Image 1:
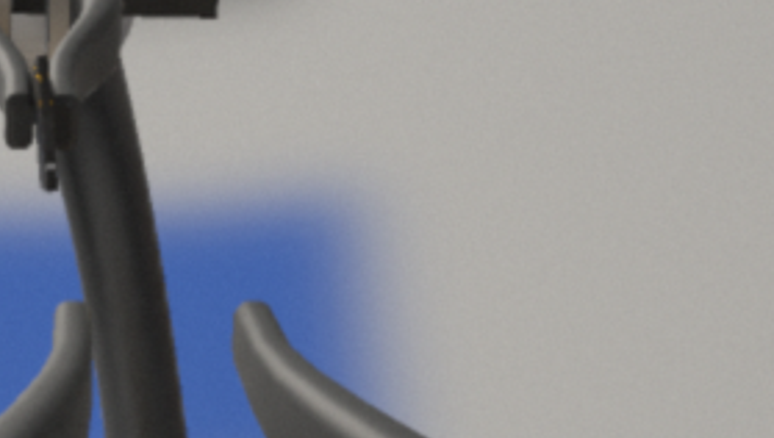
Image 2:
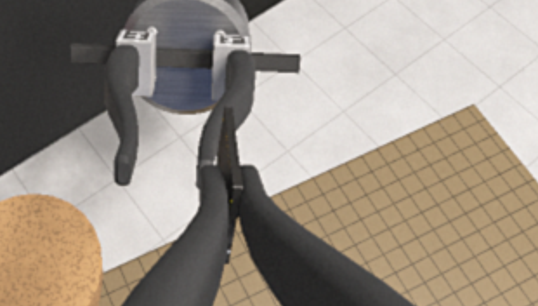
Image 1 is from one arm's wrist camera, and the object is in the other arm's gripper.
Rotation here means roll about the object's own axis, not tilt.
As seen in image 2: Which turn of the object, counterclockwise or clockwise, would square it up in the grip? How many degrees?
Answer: Counterclockwise, 4.9 degrees
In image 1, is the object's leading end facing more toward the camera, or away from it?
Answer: Toward
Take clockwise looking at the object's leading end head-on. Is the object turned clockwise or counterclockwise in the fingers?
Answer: Counterclockwise
